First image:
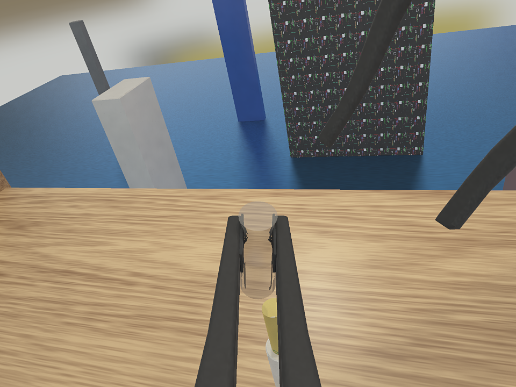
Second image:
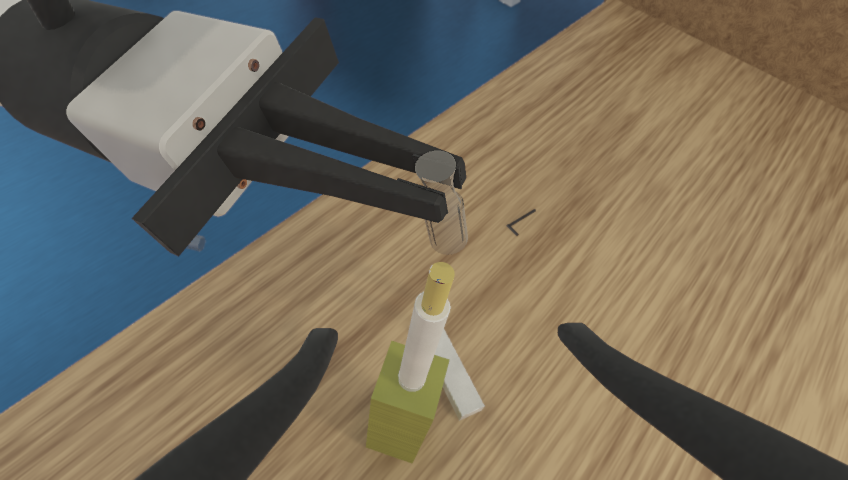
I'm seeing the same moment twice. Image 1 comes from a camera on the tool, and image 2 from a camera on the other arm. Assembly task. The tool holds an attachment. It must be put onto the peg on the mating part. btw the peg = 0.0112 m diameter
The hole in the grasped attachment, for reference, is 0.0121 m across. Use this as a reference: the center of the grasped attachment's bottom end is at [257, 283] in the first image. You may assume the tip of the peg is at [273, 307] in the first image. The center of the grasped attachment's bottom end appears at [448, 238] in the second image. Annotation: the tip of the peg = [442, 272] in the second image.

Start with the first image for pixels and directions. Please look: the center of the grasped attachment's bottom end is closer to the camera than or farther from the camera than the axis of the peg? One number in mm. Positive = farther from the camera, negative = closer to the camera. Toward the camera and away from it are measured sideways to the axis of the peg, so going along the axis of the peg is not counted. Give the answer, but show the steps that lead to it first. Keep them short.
The first image: lower end at [257, 283], peg at [273, 307]
The second image: lower end at [448, 238], peg at [442, 272]
Let g be the gap along the axis, d the offset away from the first image's camera, and s the offset to the right in the first image
s ≈ -4.2 mm
In the first image it looks 11.3 mm out along the axis: 0.64 g + 0.77 d + 0.01 s = 11.3
In the second image it looks -1.2 mm across the axis (right is positive): 1.0 d - 0.03 s = -1.2
Solving: g = 19.3 mm, d = -1.3 mm
So: -1.3
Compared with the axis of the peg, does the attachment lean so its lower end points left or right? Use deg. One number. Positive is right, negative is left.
-8
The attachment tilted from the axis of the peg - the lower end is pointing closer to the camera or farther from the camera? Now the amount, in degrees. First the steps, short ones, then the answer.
Lower end at [257, 283]
30 mm back along its center line: [257, 241]
If it were straight, that would be at [244, 230]
The difference has a component of 11.6 px closer to the camera
At about 1.67 px/mm, that's 11.6 / 1.67 = 6.9 mm
Its top leans asin(6.9 / 30) = 13° that way, so its lower end points farther from the camera
So: farther, 13°
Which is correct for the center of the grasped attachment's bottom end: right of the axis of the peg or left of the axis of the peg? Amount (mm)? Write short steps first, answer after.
Lower end at [257, 283], peg at [273, 307]
Gap along the axis ≈ 19.4 mm
Pushed straight on, it lands at [265, 311]
Its miss has a component of 9.0 px left
Scale that way ≈ 2.15 px/mm
Offset = 9.0 / 2.15 = 4.2 mm
So: left, 4.2 mm
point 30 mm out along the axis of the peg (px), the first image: [262, 261]
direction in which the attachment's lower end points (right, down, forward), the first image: [0.00, 0.69, 0.72]
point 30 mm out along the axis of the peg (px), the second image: [453, 231]
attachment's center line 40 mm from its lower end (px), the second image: [437, 175]
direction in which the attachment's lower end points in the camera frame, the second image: [0.16, 0.53, 0.83]
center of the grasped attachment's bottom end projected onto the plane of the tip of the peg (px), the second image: [441, 264]
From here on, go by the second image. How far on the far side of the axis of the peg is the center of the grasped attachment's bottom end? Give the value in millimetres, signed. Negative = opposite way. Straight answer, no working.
4.2
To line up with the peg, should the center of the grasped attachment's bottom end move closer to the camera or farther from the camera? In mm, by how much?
closer, 4.2 mm
